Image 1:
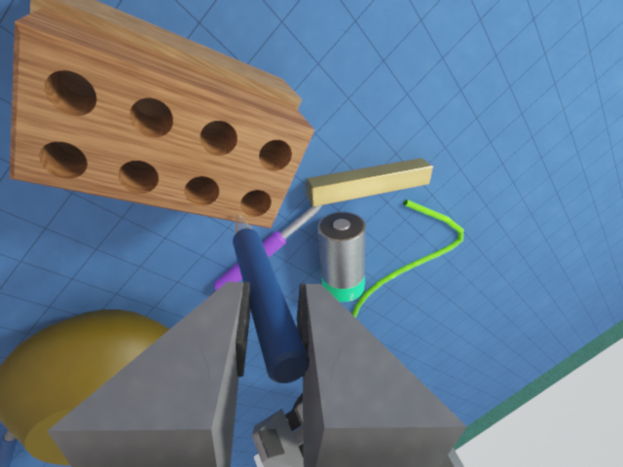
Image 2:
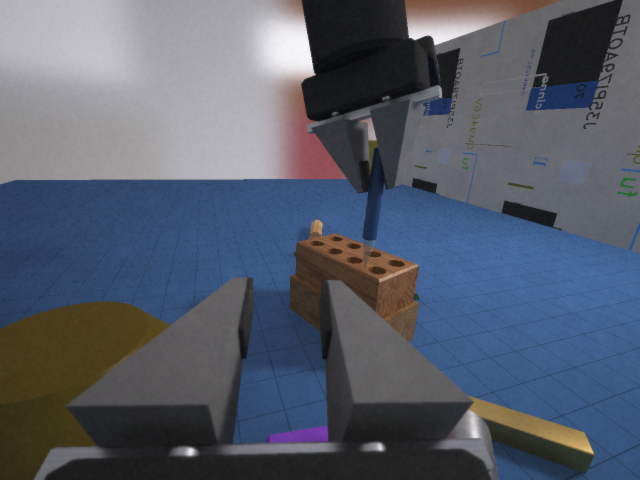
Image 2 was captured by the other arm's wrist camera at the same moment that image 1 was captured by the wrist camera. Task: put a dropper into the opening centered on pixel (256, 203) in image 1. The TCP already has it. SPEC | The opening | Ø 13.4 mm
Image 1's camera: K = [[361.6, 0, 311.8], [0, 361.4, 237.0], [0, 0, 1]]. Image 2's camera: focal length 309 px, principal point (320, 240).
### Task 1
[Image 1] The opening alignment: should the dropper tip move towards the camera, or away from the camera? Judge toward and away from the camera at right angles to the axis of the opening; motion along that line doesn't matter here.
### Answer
Towards
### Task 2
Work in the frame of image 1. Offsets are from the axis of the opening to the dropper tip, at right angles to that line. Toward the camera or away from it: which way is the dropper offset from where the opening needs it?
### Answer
Away
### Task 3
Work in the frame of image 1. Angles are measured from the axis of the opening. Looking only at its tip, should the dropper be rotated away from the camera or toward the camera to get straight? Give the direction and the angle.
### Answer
Toward the camera, 8°
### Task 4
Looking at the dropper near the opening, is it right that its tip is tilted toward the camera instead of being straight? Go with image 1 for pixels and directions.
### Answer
No
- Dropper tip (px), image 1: (238, 216)
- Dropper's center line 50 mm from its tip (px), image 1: (261, 285)
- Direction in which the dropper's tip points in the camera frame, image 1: [-0.31, -0.47, 0.83]
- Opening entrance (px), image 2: (377, 270)
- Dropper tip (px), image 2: (365, 266)
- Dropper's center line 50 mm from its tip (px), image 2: (374, 197)
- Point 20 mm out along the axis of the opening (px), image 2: (380, 244)
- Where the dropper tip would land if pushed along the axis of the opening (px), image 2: (364, 269)
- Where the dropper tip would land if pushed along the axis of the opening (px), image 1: (237, 212)
